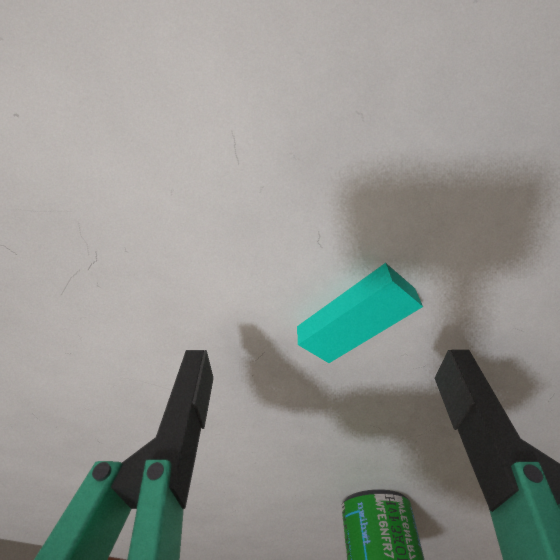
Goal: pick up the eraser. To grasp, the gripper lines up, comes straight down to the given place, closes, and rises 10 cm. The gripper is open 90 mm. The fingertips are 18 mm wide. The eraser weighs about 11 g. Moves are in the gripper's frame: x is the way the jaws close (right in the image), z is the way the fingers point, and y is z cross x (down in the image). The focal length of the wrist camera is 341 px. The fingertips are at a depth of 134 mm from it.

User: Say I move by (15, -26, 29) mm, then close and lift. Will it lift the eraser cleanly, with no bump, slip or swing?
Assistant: No.
